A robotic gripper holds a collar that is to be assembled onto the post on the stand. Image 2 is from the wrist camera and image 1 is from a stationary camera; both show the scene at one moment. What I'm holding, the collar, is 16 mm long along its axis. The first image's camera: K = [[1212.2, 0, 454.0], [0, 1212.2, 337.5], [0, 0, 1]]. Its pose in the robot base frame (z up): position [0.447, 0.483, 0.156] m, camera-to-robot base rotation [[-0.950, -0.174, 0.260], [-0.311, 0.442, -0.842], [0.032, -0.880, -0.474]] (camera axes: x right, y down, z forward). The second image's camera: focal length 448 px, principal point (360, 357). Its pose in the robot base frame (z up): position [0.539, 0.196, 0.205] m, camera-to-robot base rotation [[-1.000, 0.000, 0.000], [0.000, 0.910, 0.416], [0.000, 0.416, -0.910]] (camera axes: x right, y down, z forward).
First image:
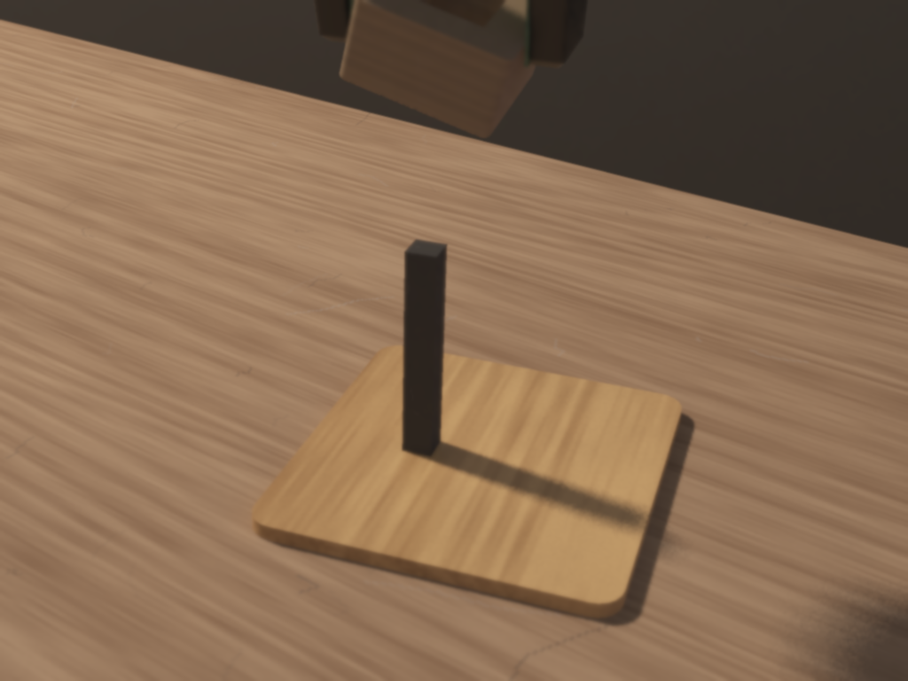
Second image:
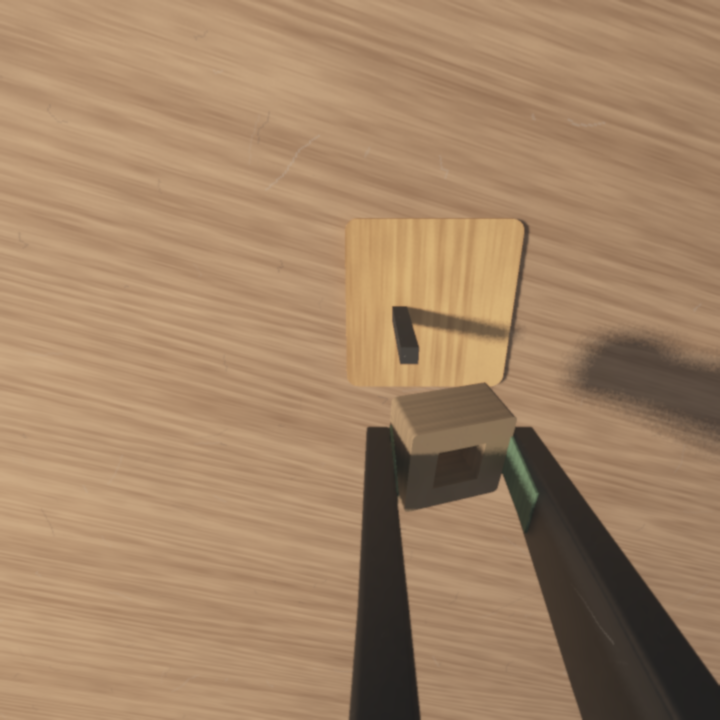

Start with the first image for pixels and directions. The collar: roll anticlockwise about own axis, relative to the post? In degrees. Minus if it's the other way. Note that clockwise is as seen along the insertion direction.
0

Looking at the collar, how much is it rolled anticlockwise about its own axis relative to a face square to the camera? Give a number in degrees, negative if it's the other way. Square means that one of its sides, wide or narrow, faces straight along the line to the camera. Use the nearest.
-13

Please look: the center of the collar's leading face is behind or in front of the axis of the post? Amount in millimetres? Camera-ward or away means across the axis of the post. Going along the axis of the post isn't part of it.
7.1 mm in front

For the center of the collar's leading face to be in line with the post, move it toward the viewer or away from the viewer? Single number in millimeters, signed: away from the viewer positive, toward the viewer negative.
7.1

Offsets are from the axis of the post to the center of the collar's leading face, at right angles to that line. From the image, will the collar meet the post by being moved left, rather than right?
Yes

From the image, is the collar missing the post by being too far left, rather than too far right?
No

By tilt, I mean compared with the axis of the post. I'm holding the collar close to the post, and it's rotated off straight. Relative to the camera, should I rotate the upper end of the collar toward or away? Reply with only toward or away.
away

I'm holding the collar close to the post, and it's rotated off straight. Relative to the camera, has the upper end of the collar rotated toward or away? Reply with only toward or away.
toward

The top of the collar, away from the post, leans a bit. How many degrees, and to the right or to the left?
12° to the right

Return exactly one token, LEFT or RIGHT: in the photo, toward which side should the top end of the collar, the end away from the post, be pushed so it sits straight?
LEFT

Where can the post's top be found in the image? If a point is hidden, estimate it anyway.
(426, 247)

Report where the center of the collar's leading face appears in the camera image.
(439, 75)

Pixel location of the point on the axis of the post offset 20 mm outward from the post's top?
(428, 156)

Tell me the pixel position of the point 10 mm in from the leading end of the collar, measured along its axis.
(452, 27)

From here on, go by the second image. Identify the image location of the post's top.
(409, 356)

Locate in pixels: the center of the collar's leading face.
(434, 427)

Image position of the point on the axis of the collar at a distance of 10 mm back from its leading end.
(449, 450)

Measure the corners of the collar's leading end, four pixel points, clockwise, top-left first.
(391, 396), (487, 380), (471, 453), (385, 471)

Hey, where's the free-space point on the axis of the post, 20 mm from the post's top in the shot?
(415, 380)

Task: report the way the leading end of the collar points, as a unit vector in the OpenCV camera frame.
[-0.28, -0.54, 0.80]

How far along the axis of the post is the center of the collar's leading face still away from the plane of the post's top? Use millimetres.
38.6 mm

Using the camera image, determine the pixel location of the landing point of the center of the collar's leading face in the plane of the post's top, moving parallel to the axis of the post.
(419, 370)

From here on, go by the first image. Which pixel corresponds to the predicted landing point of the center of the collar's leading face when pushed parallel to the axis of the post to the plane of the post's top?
(434, 262)

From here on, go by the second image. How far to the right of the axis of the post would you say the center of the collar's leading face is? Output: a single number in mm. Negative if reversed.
2.2

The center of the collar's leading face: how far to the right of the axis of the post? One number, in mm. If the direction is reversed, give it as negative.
2.2

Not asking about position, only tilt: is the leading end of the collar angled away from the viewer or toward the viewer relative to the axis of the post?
Toward

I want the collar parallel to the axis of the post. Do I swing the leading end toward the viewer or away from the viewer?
Away
